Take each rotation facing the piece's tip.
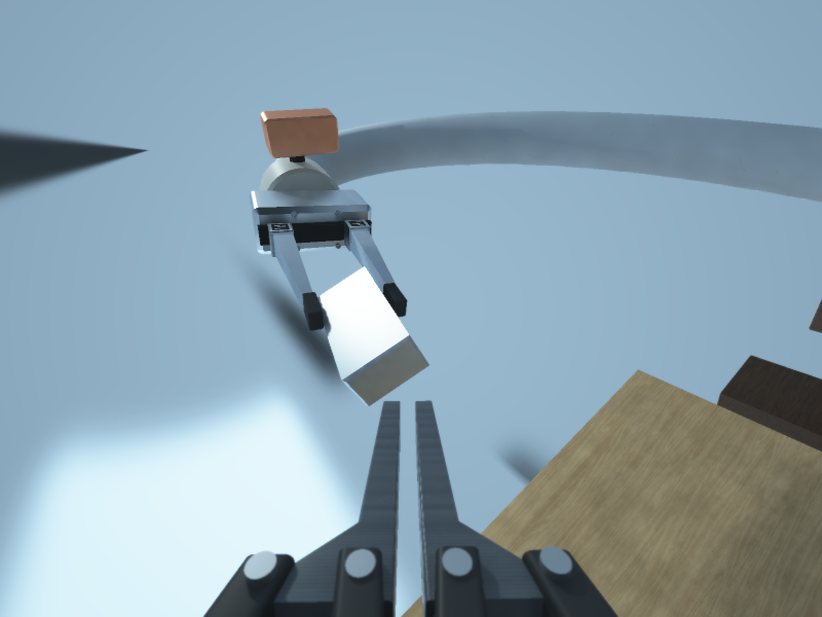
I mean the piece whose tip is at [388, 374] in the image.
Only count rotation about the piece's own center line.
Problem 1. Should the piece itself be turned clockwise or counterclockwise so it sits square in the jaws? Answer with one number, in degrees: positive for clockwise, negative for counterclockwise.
31.5
